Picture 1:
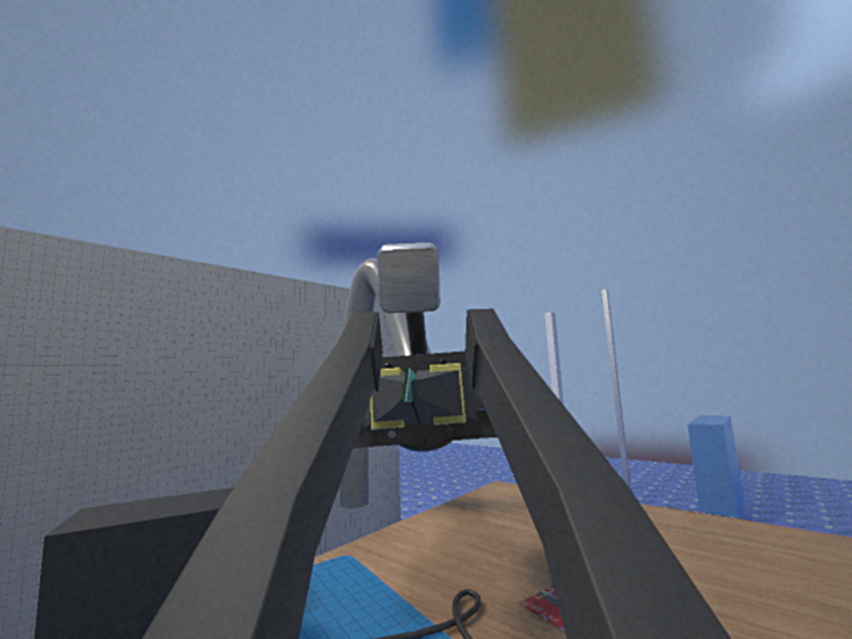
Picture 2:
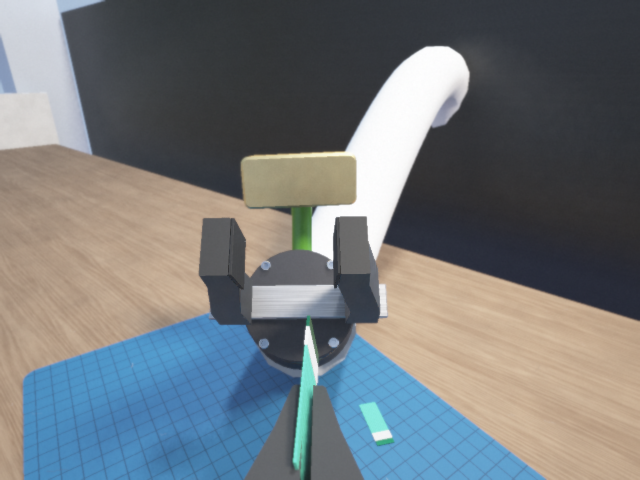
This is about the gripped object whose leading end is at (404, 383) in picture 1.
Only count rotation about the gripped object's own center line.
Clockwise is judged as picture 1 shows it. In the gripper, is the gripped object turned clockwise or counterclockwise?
Clockwise
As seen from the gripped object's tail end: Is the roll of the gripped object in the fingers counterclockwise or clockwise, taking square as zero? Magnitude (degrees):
Counterclockwise, 11 deg
